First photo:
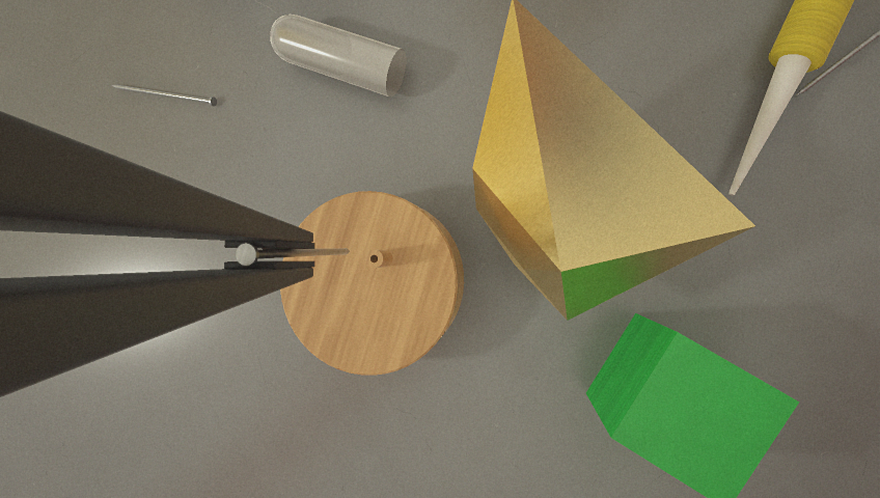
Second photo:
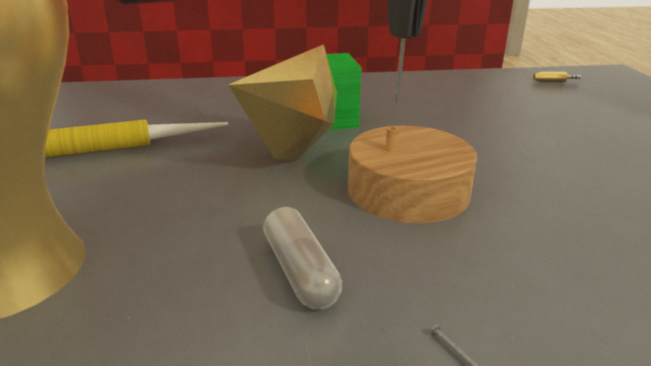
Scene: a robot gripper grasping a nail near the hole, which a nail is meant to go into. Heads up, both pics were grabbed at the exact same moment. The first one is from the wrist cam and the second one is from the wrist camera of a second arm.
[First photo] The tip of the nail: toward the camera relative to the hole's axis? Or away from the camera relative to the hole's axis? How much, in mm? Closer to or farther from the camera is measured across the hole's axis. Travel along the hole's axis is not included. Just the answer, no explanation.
3.3 mm away
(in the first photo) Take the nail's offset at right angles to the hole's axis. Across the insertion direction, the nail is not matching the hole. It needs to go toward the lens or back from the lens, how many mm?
Toward the lens, 3.3 mm.
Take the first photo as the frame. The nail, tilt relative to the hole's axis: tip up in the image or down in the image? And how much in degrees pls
1° up
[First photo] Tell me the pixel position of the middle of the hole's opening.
[374, 258]
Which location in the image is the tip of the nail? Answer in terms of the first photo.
[349, 251]
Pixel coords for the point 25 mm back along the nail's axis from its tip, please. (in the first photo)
[314, 252]
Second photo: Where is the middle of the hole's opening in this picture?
[392, 128]
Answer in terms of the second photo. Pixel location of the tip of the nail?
[396, 104]
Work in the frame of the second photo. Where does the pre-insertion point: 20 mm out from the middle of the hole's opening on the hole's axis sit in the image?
[395, 92]
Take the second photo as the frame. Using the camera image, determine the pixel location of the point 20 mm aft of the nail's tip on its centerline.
[400, 66]
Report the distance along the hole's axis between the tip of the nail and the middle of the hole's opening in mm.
15.1 mm
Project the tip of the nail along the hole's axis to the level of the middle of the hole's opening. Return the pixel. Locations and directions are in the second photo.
[394, 131]
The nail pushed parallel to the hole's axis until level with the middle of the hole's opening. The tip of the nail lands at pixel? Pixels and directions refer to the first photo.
[364, 251]
